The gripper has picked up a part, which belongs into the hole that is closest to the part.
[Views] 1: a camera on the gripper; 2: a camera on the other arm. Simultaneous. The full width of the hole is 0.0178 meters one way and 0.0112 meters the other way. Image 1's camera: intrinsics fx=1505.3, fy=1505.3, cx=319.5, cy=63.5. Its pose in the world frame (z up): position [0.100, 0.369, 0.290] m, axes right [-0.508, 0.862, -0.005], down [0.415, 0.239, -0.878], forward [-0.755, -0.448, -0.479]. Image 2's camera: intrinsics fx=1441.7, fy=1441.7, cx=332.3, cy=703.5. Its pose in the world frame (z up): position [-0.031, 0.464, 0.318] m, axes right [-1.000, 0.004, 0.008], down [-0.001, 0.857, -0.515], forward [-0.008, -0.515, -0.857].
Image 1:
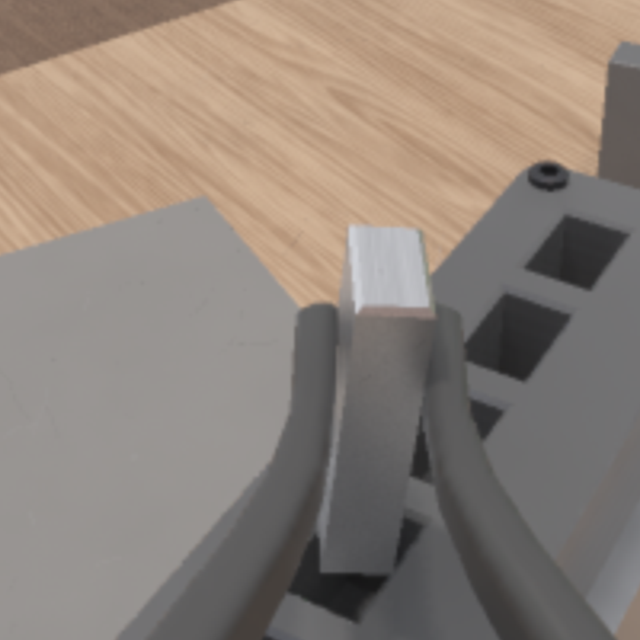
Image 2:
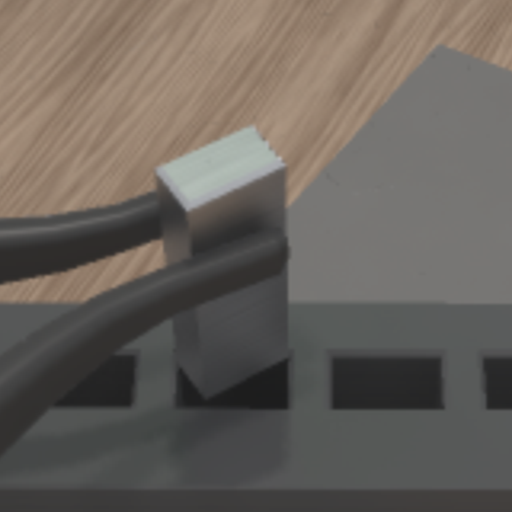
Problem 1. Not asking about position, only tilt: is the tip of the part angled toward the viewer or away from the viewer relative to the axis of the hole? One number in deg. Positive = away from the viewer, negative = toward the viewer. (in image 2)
6
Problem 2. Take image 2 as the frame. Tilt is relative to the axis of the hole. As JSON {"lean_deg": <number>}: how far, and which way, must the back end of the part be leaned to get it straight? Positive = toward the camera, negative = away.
{"lean_deg": -6}
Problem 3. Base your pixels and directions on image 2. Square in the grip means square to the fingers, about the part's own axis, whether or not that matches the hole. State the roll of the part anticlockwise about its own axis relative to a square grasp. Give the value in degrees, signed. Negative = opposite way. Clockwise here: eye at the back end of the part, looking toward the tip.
4
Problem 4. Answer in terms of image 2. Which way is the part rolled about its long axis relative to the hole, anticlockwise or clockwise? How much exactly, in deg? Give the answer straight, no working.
Anticlockwise, 33°
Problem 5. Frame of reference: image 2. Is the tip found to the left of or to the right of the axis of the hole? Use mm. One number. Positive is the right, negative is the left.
0.3
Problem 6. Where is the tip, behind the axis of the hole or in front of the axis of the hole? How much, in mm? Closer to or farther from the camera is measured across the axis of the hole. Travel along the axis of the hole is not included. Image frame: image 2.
0.0 mm
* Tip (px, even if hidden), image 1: (352, 527)
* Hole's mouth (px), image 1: (351, 549)
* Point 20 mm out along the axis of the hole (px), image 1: (352, 425)
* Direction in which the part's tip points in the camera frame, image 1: [-0.09, 0.85, 0.51]
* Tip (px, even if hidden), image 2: (232, 362)
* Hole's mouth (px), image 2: (232, 378)
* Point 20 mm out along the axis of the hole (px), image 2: (224, 281)
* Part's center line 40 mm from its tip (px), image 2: (220, 167)
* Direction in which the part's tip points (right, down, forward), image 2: [-0.02, 0.42, 0.91]
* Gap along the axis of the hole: 3.4 mm
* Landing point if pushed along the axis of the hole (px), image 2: (234, 378)
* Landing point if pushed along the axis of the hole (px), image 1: (352, 547)
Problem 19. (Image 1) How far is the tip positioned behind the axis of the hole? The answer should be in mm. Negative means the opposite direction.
0.3
